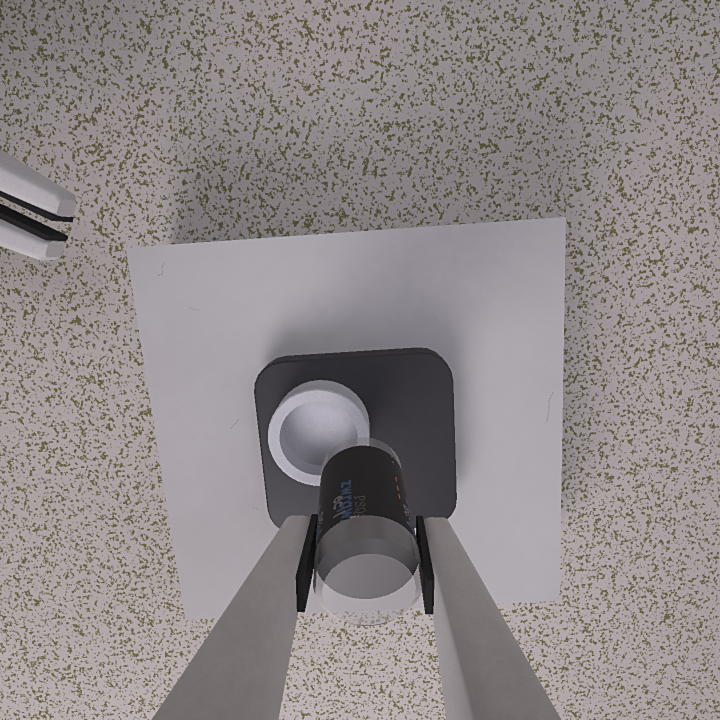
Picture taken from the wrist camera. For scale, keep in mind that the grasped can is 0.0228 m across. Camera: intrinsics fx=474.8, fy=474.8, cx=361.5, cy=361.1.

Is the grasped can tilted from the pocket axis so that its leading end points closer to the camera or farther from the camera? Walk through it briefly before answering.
If it were straight, the grasped can would be seen about 24° from end-on
It's seen about 33° from end-on
Its rear end leans 33 - 24 = 9° farther from the camera, so its leading end points closer to the camera
Final answer: closer
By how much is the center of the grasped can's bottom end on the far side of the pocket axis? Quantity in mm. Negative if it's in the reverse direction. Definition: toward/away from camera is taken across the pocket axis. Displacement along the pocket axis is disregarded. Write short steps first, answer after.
Leading end at (361,468), pocket at (318,438)
Gap along the axis ≈ 11.2 mm
Pushed straight in, it lands at (361,453)
Its miss has a component of 8.6 px farther from the camera
Scale that way ≈ 3.04 px/mm
Offset = 8.6 / 3.04 = 2.8 mm
Final answer: 2.8
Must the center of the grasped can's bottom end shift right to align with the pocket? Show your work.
Leading end at (361,468), pocket at (318,438)
Gap along the axis ≈ 11.2 mm
Pushed straight in, it lands at (361,453)
Its miss has a component of 44.7 px right
Scale that way ≈ 3.21 px/mm
Offset = 44.7 / 3.21 = 13.9 mm
Final answer: no
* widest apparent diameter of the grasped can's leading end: 65 px
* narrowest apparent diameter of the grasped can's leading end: 55 px
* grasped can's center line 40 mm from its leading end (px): (368,574)
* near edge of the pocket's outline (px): (323,401)
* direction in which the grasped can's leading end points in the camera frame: [-0.04, -0.34, 0.94]
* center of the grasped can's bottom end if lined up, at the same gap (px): (314,452)
